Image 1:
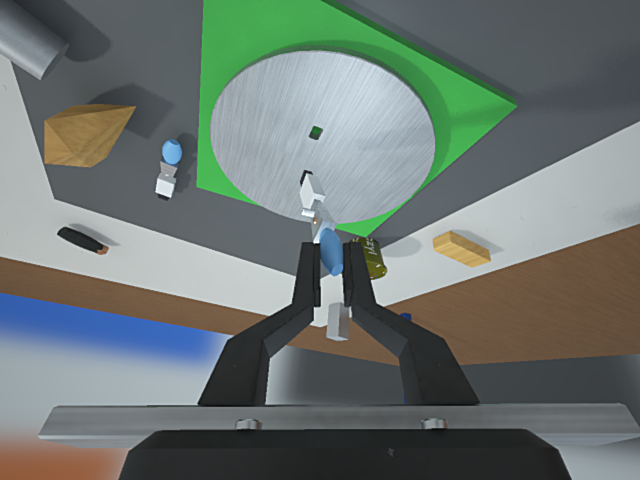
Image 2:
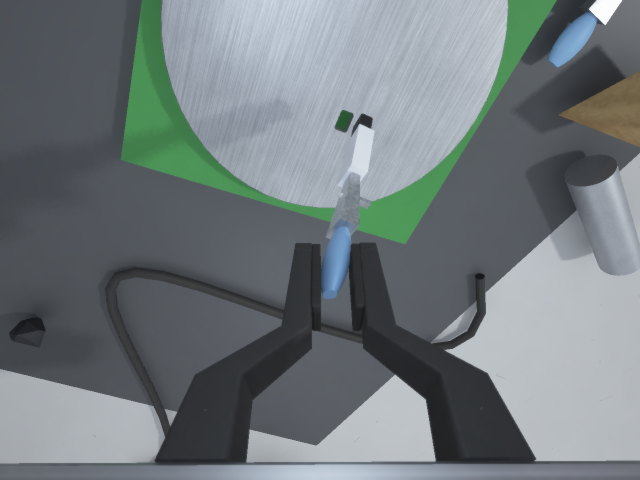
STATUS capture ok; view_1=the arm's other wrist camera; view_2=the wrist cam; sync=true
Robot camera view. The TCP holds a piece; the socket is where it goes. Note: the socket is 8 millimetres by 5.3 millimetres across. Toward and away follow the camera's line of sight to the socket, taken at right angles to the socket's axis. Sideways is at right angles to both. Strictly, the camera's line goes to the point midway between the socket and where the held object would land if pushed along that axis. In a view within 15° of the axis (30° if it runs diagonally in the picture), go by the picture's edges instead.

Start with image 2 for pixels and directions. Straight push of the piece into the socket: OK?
No. Tilt the piece's rear end 24.2° right and 11.3° toward the camera, pivoting on its tip. Shift the piece 5.7 mm left and 4.7 mm away from the camera. Then slide it straight in.
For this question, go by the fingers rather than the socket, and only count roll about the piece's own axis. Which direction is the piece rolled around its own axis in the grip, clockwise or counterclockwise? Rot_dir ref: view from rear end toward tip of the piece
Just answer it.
Clockwise
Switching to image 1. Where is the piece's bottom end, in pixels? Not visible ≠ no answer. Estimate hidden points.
(305, 176)
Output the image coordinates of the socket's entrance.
(315, 133)
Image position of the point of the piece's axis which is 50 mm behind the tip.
(327, 241)
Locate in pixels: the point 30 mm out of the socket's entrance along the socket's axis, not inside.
(309, 179)
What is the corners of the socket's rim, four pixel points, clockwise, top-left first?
(313, 125), (323, 129), (317, 141), (308, 137)
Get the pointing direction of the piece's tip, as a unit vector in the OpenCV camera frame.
[-0.19, -0.62, 0.76]
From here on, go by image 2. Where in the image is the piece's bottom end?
(362, 122)
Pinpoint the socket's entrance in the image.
(344, 121)
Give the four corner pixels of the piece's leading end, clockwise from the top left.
(361, 112), (373, 117), (363, 132), (352, 127)
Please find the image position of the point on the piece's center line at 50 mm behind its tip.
(339, 245)
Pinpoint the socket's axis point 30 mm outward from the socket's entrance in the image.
(357, 150)
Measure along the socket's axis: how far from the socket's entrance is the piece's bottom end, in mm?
22.7 mm
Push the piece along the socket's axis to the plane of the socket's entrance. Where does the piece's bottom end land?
(351, 103)
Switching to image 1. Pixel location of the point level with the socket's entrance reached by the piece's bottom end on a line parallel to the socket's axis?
(310, 143)
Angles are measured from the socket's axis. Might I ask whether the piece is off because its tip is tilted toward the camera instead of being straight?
No
